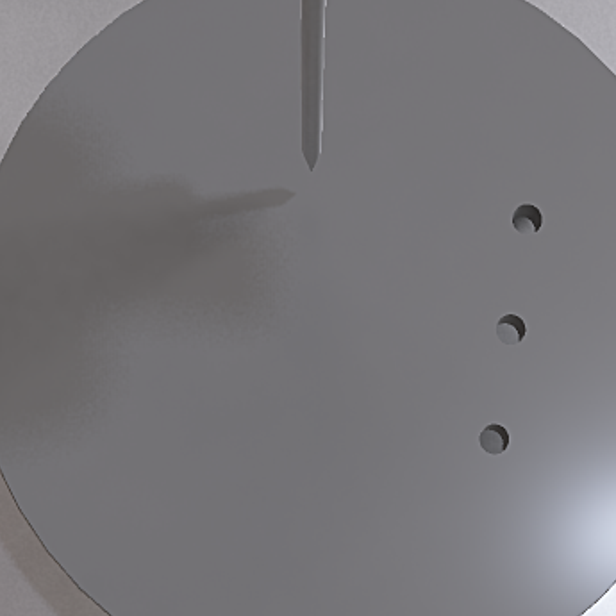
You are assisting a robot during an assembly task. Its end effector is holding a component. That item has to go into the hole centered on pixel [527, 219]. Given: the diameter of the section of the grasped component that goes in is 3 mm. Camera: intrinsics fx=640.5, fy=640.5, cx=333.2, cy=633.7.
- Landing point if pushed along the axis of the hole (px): [311, 191]
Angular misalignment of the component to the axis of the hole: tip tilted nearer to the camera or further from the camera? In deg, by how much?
0°
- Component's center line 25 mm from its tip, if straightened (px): [313, 25]
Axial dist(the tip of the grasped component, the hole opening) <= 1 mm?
No
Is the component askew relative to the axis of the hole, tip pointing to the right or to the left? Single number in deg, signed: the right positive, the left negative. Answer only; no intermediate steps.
0
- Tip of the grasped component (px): [311, 169]
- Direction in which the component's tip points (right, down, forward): [-0.04, -0.02, 1.00]
